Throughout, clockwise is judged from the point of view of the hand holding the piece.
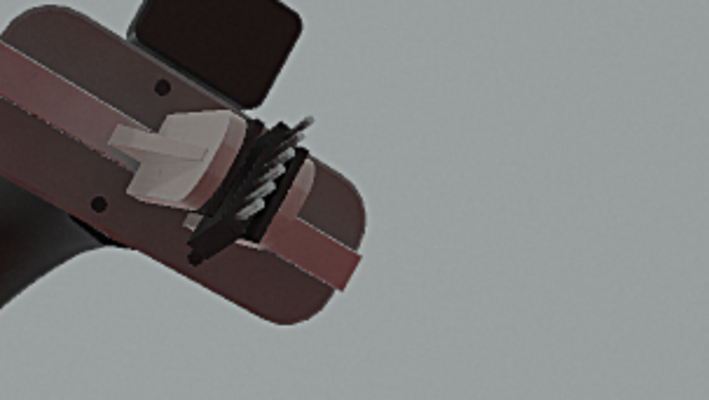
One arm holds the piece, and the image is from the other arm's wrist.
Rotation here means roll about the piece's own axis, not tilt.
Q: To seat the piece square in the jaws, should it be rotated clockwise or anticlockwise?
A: clockwise
